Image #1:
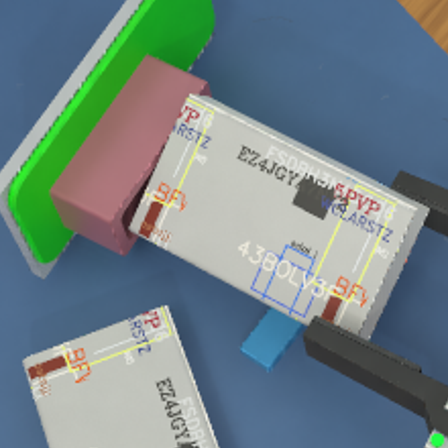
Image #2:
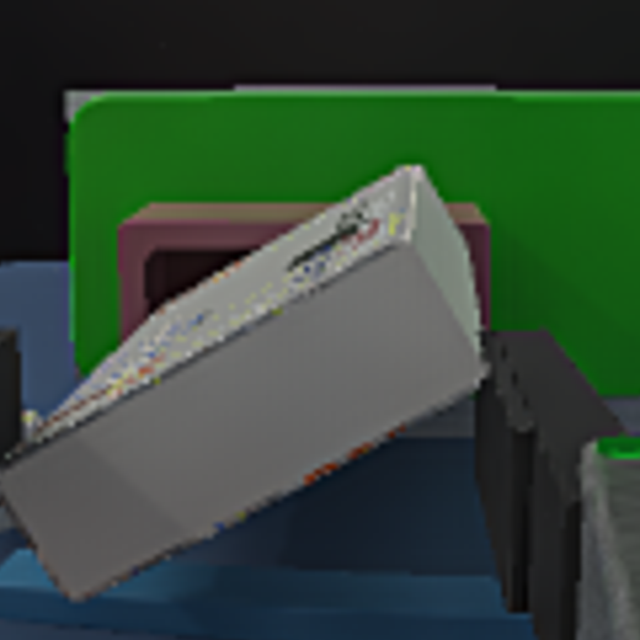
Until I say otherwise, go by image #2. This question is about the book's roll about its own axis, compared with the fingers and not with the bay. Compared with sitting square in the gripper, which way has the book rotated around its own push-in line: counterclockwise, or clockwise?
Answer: It has rotated counterclockwise, by 30.4 degrees.

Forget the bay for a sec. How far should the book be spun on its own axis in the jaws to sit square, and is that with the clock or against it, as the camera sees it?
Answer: 30.4 degrees with the clock

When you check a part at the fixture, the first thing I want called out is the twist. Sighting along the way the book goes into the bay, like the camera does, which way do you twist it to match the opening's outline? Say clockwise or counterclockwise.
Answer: clockwise

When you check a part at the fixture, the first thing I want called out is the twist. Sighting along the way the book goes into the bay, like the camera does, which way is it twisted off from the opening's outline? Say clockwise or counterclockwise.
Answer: counterclockwise

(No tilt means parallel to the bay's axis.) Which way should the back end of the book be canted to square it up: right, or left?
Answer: It should be canted right.

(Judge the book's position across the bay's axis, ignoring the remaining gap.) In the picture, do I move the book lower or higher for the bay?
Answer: Move it lower in the picture.

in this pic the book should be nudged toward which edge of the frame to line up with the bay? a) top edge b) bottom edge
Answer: b

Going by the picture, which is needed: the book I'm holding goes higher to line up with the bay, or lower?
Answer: lower
